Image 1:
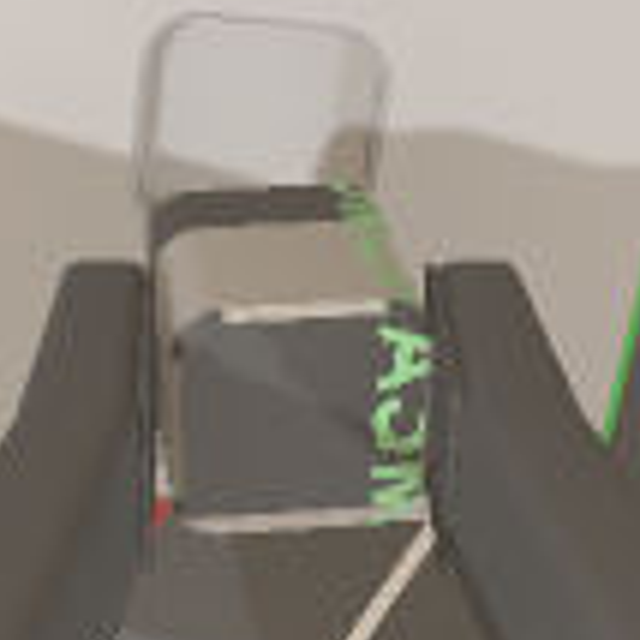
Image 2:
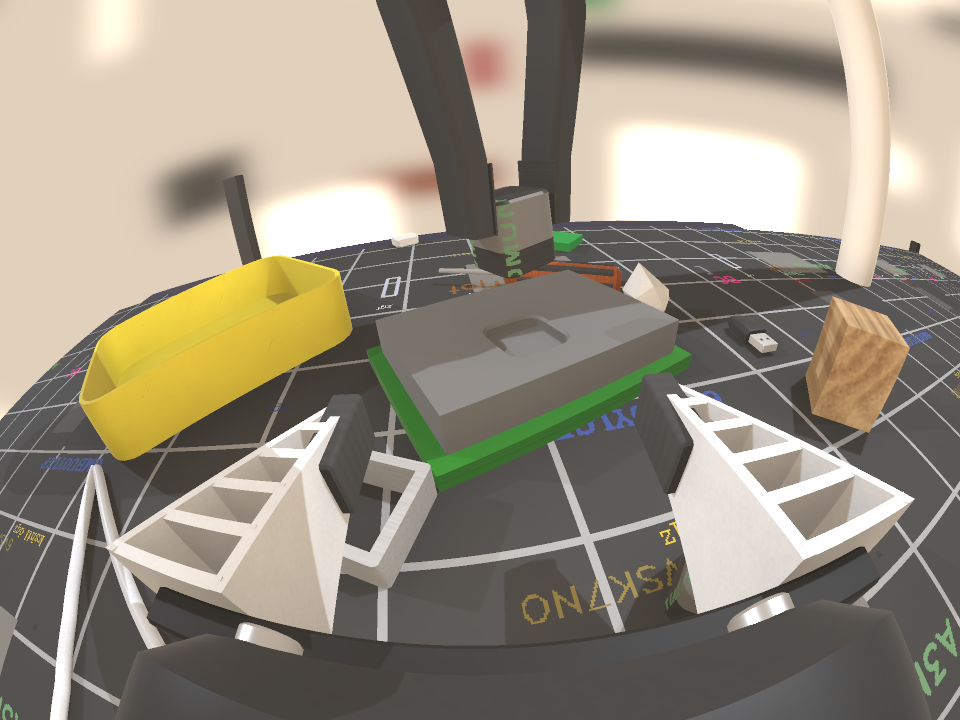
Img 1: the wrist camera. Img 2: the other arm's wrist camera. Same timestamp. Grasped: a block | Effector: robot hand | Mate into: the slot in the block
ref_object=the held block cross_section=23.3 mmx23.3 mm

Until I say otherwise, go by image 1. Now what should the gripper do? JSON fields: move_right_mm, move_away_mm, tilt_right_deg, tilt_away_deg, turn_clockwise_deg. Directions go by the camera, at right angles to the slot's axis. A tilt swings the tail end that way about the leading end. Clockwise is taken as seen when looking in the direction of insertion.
{"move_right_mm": 0.5, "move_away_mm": -5.3, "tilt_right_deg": -7, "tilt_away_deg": -1, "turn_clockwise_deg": 7}
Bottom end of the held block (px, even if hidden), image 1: (261, 289)
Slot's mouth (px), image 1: (258, 138)
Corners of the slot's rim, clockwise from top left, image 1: (154, 15), (390, 41), (354, 252), (133, 230)
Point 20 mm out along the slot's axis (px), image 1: (262, 213)
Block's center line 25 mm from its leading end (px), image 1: (301, 421)
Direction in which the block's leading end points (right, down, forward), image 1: [-0.12, -0.49, 0.87]
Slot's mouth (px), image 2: (525, 333)
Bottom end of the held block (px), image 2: (515, 262)
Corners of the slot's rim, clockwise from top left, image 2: (480, 329), (534, 313), (573, 337), (515, 358)
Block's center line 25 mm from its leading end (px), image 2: (504, 195)
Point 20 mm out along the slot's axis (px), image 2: (525, 284)
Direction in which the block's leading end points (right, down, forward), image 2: [0.18, 0.80, 0.57]
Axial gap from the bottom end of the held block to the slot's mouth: 26.6 mm
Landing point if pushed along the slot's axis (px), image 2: (517, 328)
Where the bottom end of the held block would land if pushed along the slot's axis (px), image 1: (256, 182)

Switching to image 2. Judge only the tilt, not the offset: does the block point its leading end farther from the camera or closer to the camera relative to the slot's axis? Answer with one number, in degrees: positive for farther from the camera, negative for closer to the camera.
4

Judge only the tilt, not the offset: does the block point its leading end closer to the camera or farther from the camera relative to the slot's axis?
Farther
